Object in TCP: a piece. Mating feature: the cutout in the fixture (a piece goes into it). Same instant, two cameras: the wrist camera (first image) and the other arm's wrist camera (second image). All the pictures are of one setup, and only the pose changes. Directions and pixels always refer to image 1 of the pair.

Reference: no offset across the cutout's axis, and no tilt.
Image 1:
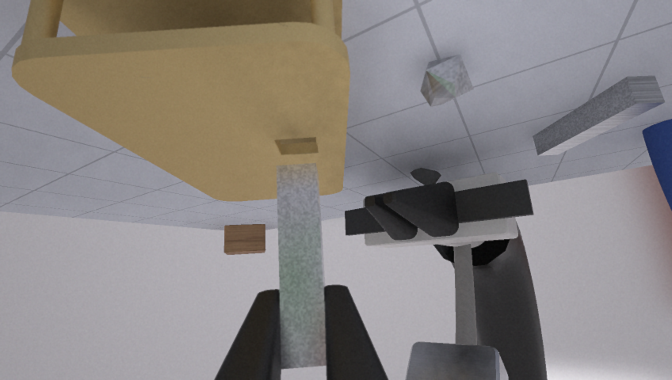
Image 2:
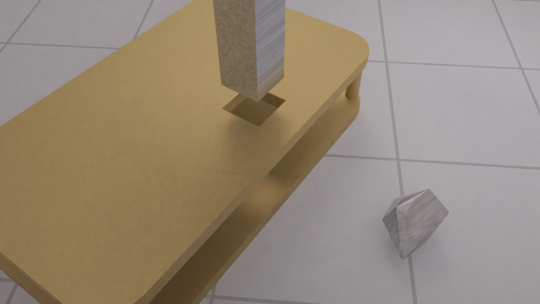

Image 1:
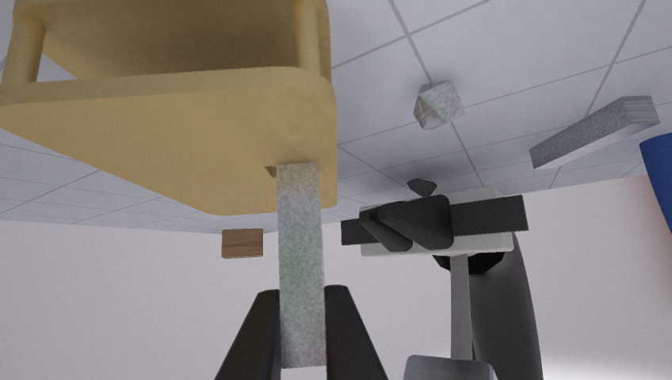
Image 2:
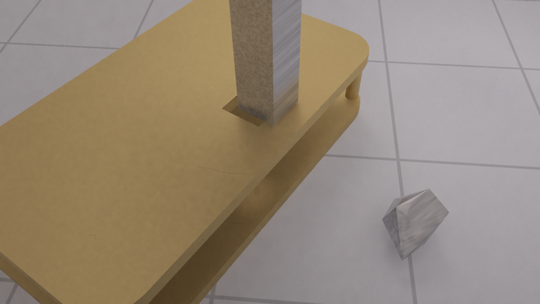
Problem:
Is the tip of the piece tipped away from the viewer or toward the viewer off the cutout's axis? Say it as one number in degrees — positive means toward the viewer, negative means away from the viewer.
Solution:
1
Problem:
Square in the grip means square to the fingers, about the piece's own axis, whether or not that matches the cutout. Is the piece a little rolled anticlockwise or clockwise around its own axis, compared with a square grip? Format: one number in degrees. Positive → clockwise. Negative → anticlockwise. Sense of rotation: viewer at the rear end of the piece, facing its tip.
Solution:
0
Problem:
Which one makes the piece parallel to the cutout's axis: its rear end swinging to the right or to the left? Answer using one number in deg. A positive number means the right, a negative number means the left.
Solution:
0
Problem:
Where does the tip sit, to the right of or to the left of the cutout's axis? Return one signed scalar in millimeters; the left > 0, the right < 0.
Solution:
-3.7
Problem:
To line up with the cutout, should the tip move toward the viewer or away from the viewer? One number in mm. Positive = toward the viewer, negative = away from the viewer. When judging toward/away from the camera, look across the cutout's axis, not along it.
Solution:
-2.6

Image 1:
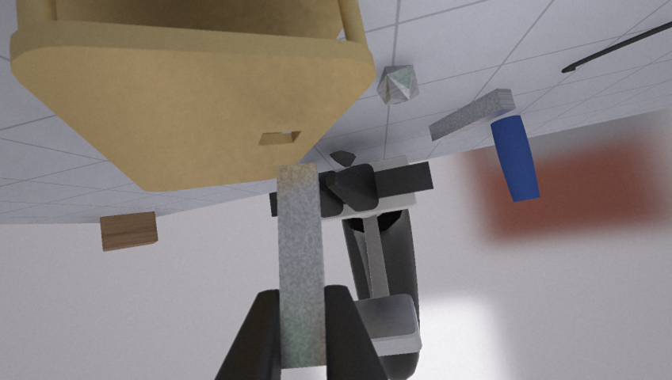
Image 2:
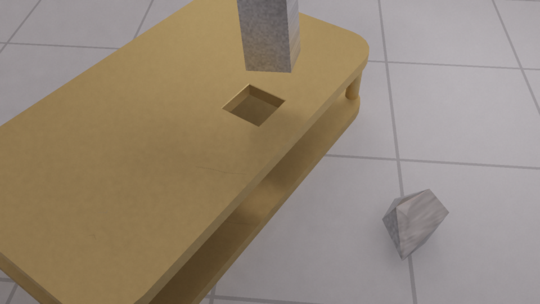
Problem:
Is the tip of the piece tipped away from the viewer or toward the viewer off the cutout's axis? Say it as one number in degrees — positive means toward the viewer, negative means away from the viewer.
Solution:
-7
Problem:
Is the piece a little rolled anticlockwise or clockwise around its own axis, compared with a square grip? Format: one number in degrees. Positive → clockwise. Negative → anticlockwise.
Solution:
0
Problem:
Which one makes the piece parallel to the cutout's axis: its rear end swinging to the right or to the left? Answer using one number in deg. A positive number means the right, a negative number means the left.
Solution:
7
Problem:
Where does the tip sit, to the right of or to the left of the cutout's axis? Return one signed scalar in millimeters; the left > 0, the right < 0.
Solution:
-4.8
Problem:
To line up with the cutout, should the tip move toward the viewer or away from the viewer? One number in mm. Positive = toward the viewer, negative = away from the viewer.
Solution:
-4.9

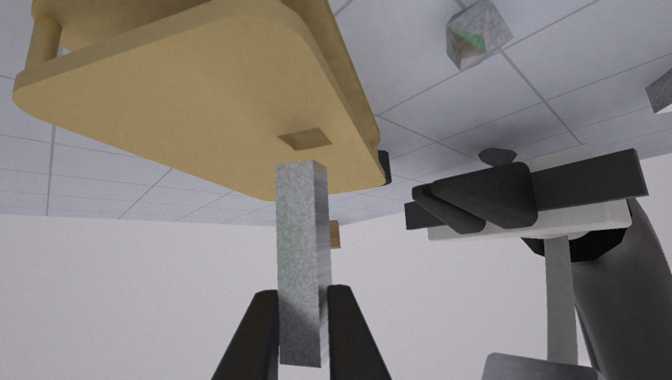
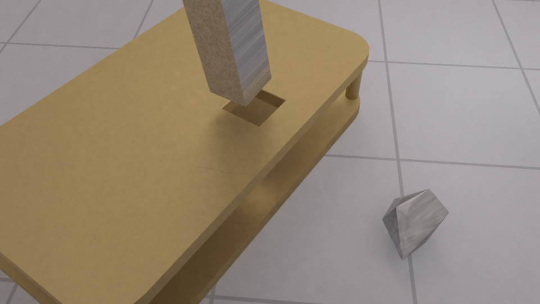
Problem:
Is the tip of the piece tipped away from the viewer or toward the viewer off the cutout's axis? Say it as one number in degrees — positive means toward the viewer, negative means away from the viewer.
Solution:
8
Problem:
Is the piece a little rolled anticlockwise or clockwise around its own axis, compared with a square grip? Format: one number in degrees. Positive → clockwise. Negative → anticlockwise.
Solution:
-18
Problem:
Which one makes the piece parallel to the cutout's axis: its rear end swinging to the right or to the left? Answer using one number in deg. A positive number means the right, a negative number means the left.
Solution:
1
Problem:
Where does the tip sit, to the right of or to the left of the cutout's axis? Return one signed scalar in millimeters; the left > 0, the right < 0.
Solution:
1.8
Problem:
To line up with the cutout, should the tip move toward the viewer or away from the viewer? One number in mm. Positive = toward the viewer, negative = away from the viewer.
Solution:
3.0

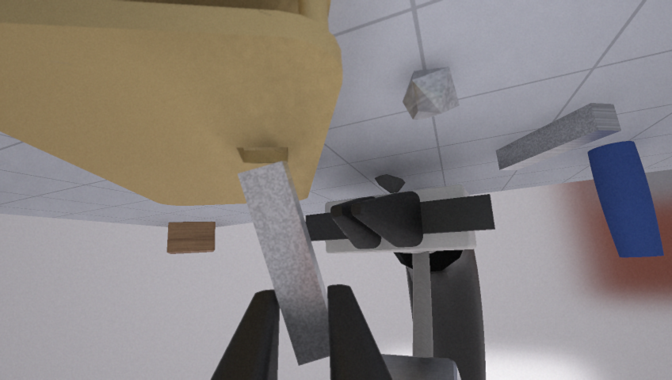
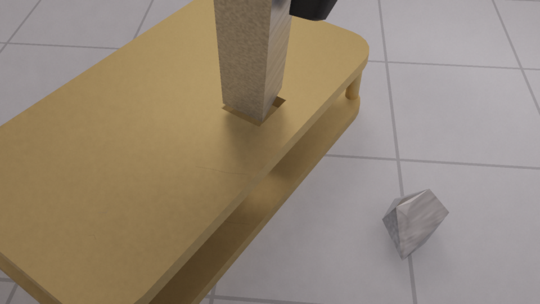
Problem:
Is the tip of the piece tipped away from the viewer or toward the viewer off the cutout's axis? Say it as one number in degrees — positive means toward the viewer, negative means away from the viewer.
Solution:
15
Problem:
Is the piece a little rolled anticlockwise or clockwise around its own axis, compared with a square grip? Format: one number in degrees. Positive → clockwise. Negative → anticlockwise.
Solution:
2
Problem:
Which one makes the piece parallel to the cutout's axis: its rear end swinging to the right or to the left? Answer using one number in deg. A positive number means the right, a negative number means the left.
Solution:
-16
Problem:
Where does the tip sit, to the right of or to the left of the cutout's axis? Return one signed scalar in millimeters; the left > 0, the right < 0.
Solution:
0.2
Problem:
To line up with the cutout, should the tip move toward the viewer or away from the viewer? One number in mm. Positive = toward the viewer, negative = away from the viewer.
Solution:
0.2

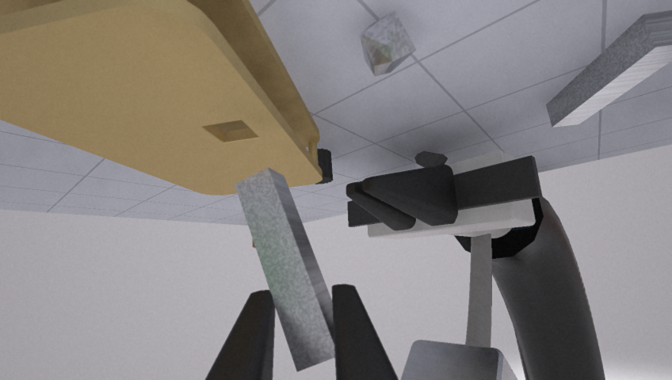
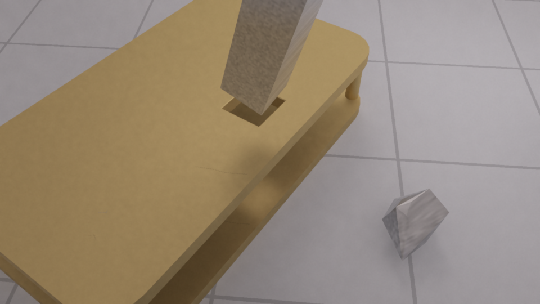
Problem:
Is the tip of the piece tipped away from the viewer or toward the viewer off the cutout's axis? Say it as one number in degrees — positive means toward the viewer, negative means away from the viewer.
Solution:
-7
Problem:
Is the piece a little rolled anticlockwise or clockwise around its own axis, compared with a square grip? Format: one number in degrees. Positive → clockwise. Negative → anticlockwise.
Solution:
-15
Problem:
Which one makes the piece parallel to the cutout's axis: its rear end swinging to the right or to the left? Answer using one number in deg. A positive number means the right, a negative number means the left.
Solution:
-17
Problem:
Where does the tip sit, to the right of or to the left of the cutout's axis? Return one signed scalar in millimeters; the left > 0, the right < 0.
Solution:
-9.5
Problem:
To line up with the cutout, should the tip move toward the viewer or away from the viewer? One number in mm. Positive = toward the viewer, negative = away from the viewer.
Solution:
4.4
